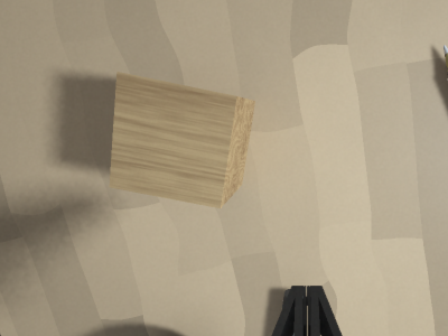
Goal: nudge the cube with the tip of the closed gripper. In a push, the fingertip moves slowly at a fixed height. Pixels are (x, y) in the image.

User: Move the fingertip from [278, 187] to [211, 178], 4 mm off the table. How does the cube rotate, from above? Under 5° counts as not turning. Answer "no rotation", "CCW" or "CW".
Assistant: CW

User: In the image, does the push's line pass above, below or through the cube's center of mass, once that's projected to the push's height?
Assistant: Below it

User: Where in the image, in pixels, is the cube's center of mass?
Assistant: [191, 138]
